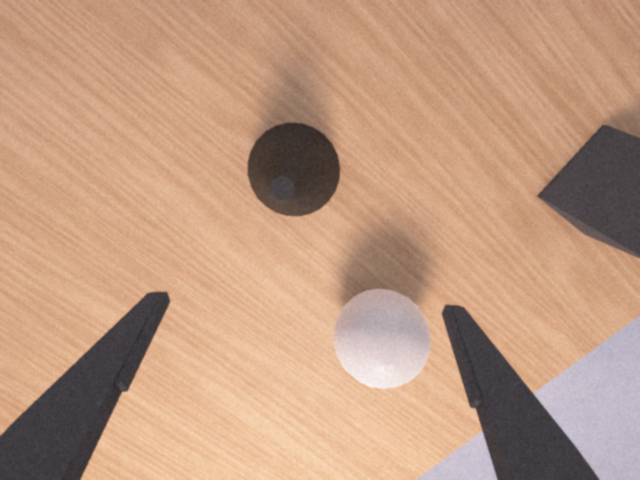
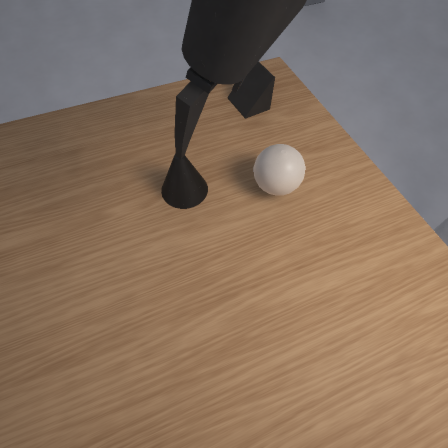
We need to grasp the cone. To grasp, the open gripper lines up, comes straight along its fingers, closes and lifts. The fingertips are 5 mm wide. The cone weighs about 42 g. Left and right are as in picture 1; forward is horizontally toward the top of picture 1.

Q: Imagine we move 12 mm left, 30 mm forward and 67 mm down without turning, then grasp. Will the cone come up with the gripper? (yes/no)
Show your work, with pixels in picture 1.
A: Open fingertips: (195, 173) and (380, 181)
Their height above the table: 32 mm
Way in: clear.
The fingers overlap it by 23 mm from their tips.
Width at the pads: 27 mm
Once gripped, the pads press on it about 20° from head-on.
Weight: about 42 g
Center of mass: (290, 175)
The pads can hold that.
Answer: yes
